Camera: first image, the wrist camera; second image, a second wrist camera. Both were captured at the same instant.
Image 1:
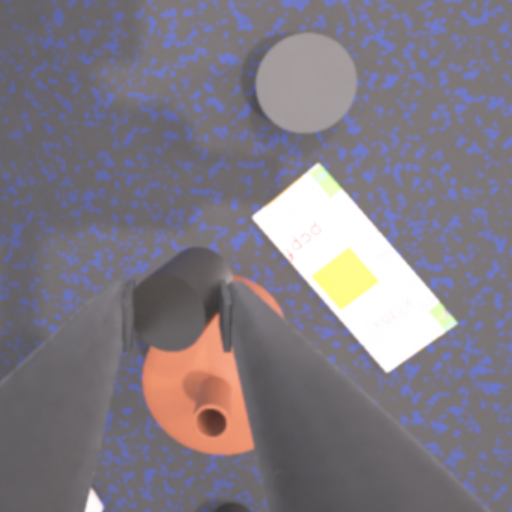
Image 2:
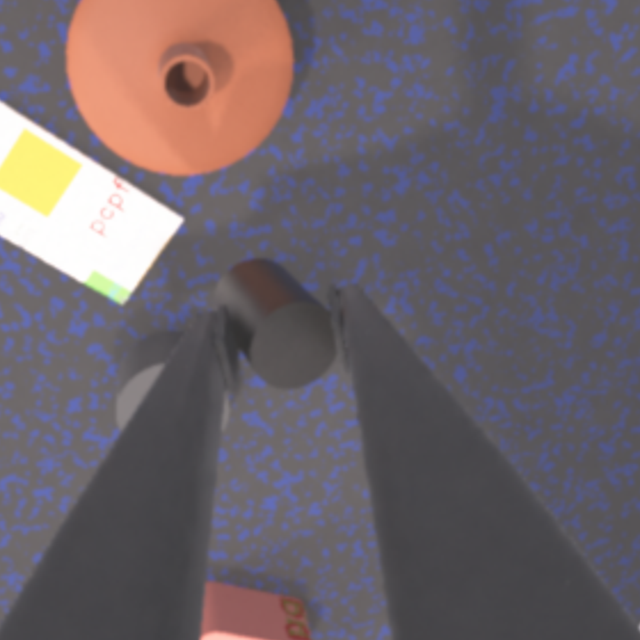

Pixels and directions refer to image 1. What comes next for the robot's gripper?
Swing the gripped cap's back end 11° to the right, pivoting on its leading end. Shift the gripped cap 0.98 cm to the right and 4.06 cm away from the viewer. Then slide it straight on.

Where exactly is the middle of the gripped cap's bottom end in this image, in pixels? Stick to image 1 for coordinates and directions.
(200, 279)

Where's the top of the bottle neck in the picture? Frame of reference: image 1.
(211, 422)

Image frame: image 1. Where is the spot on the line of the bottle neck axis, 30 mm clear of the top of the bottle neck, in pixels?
(199, 502)

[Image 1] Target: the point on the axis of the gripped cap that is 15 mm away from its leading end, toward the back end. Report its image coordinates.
(180, 299)

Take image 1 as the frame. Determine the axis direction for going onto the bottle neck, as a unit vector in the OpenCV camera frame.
[0.14, -0.15, 0.98]

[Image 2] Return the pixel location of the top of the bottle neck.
(187, 83)

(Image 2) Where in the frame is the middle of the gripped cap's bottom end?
(254, 297)

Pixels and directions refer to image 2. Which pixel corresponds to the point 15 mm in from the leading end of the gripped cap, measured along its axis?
(279, 327)

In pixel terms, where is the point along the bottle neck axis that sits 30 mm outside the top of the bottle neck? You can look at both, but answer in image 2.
(196, 120)

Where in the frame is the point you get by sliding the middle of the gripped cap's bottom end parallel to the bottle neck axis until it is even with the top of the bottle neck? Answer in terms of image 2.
(250, 283)

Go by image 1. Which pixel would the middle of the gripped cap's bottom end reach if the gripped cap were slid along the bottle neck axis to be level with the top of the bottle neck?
(202, 271)

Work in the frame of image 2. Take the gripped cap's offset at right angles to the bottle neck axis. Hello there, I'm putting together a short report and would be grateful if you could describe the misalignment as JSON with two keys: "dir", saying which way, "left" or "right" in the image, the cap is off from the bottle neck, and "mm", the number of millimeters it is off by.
{"dir": "right", "mm": 1.2}

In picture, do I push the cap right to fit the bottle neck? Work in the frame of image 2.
No
